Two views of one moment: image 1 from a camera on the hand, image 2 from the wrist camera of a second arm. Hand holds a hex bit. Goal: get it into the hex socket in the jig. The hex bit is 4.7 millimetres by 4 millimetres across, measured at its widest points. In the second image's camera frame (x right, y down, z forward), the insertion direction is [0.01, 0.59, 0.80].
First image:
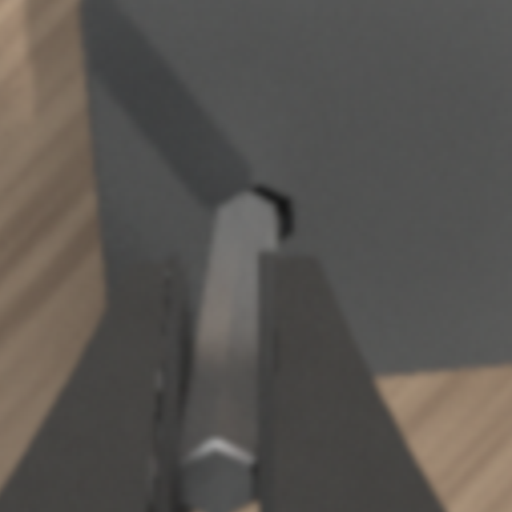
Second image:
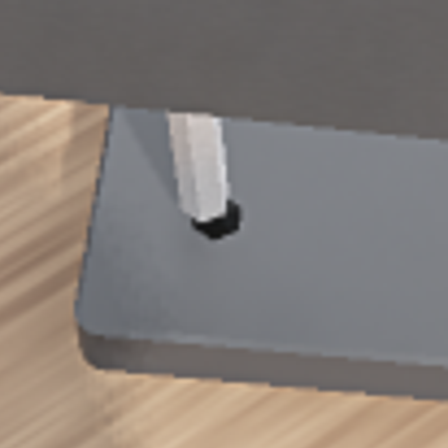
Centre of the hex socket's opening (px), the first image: [262, 218]
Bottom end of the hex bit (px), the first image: [247, 221]
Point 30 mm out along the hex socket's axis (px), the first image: [264, 377]
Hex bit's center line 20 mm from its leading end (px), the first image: [235, 326]
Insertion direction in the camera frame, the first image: [-0.04, -0.11, 0.99]
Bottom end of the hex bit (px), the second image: [205, 202]
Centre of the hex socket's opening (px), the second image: [216, 217]
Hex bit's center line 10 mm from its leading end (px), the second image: [197, 144]
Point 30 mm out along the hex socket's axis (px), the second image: [206, 26]
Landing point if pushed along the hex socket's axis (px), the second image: [205, 212]
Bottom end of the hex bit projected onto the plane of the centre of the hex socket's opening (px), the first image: [247, 214]

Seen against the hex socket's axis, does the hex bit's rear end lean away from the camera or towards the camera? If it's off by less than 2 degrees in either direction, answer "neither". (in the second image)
neither

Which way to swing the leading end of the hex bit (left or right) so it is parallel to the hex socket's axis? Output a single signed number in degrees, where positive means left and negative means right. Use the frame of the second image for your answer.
2

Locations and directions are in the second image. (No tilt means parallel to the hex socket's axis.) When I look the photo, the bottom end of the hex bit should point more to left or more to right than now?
left

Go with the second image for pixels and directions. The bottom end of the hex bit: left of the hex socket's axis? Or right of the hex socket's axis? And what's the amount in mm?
1 mm left

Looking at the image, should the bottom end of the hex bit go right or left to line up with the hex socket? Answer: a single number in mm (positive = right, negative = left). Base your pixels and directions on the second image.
1
